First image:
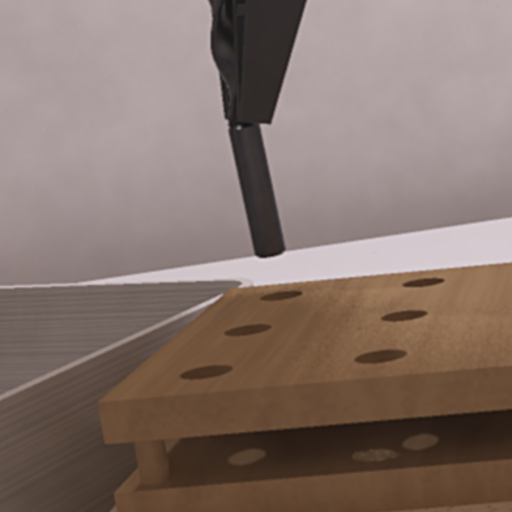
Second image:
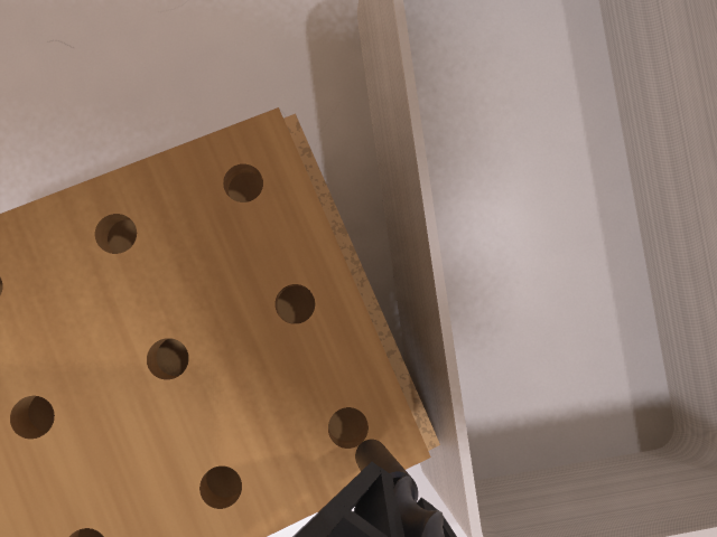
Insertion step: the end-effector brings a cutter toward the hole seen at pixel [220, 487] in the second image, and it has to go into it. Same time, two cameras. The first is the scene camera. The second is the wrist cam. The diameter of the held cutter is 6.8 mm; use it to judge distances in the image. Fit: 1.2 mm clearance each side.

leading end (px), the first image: [271, 255]
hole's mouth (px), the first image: [423, 282]
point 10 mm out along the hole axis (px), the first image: [417, 236]
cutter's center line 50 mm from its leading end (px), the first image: [221, 21]
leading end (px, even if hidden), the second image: [370, 455]
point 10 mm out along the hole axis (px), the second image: [212, 503]
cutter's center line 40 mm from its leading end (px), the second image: [414, 520]
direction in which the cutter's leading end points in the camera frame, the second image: [-0.13, 0.14, 0.98]
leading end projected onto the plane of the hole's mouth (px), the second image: [366, 445]
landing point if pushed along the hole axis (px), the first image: [276, 291]
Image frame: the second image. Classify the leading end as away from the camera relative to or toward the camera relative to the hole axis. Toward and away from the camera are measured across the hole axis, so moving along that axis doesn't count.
toward
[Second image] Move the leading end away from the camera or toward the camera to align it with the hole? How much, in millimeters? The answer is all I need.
away, 12 mm
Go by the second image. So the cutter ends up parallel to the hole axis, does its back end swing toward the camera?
no
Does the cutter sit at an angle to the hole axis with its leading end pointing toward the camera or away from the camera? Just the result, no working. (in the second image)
away
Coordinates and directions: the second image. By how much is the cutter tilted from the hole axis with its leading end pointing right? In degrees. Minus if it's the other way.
-2
